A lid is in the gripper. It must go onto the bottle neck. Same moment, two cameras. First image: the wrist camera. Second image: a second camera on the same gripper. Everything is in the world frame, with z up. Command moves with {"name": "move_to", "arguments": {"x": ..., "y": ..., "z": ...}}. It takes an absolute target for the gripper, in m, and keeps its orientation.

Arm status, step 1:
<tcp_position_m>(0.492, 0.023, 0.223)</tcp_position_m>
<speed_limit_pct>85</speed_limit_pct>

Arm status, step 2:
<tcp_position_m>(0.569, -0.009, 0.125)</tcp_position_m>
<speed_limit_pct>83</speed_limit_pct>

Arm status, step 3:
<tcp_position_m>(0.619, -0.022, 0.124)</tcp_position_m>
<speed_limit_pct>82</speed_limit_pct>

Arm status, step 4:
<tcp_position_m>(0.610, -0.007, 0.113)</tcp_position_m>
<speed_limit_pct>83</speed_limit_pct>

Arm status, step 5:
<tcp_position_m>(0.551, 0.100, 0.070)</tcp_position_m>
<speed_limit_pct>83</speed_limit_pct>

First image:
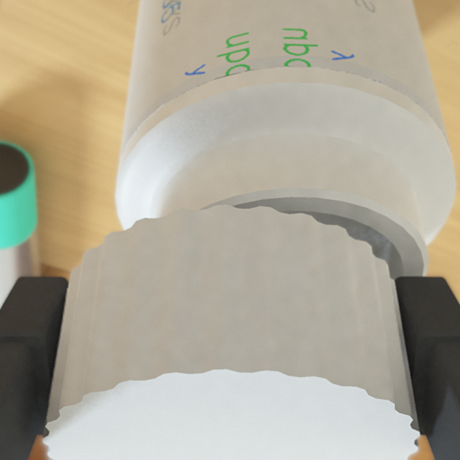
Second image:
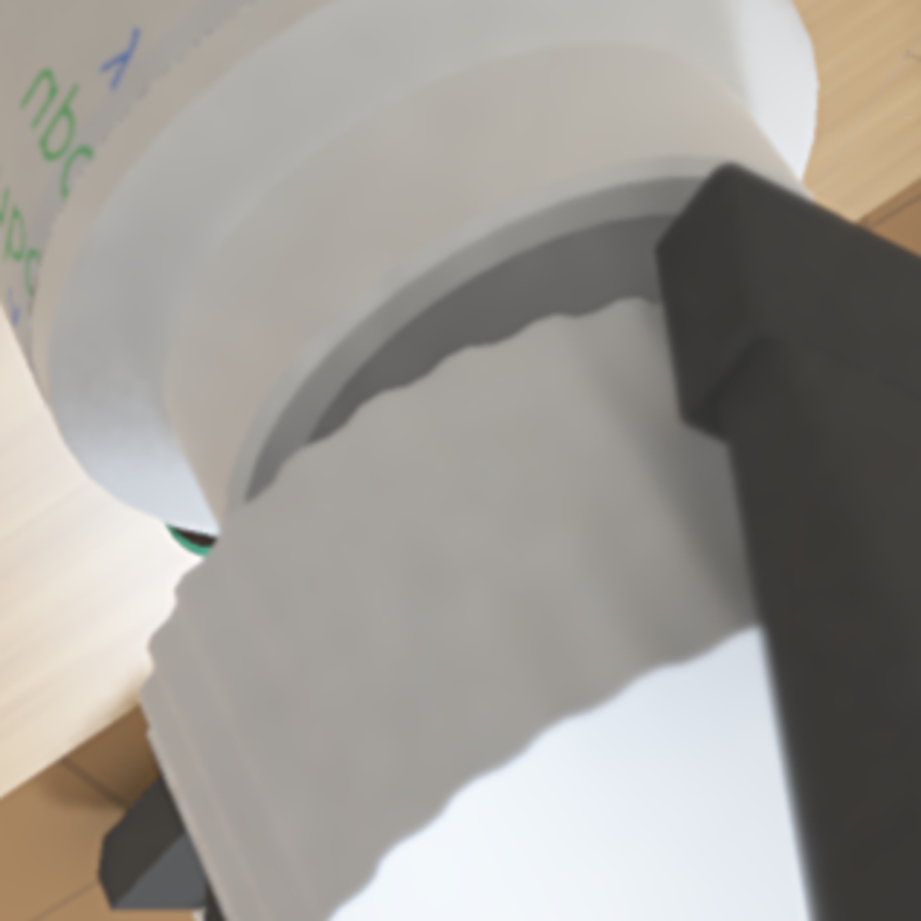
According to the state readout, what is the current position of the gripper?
(0.551, 0.100, 0.070)
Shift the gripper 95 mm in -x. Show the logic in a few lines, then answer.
Now at (0.551, 0.100, 0.070)
Move by (-0.095, 0.000, 0.000)
x: 0.551 - 0.095 = 0.456
y: 0.100 + 0.000 = 0.100
z: 0.070 + 0.000 = 0.070
So: {"name": "move_to", "arguments": {"x": 0.456, "y": 0.100, "z": 0.070}}
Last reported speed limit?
83%
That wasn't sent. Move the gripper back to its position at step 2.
{"name": "move_to", "arguments": {"x": 0.569, "y": -0.009, "z": 0.125}}
